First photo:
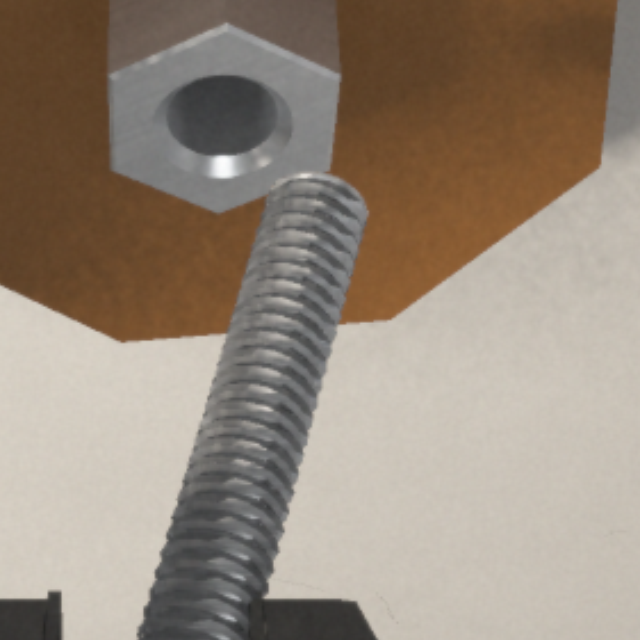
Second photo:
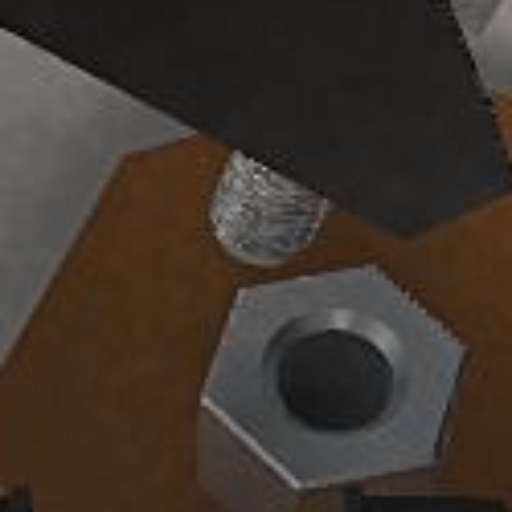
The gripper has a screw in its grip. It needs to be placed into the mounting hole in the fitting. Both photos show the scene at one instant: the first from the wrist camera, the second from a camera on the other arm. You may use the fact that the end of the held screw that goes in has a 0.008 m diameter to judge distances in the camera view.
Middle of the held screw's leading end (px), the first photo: (318, 203)
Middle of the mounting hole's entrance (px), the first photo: (222, 127)
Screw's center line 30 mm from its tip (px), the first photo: (223, 540)
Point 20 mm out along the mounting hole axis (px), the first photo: (227, 320)
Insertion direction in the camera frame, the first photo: [0.00, -0.86, 0.51]
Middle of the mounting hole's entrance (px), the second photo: (335, 371)
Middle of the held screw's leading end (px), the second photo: (262, 218)
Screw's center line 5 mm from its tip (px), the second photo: (274, 194)
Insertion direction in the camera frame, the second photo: [-0.02, 0.48, 0.88]
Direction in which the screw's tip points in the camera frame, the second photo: [-0.15, 0.26, 0.96]
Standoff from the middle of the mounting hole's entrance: 12.4 mm
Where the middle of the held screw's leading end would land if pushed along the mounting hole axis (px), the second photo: (255, 308)
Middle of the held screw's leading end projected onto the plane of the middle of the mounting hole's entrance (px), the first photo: (311, 85)
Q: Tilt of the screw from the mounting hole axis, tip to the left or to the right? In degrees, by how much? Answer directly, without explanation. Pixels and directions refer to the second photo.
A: Left, 9°
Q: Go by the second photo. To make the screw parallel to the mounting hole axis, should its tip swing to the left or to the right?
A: Right
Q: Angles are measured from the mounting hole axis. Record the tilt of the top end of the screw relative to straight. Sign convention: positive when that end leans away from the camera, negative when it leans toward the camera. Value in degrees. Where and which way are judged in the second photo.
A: -13°
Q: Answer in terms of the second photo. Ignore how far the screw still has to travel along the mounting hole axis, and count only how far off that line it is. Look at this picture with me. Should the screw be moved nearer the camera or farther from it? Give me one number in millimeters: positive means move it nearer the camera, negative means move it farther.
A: +5.0 mm
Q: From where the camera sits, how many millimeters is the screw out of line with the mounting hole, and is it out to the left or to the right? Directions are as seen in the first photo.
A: 7.3 mm, to the right
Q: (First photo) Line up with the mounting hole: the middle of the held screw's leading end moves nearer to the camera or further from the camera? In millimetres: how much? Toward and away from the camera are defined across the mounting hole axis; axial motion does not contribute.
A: Further, 4.1 mm
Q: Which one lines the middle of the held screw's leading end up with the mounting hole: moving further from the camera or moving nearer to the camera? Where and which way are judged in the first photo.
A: Further
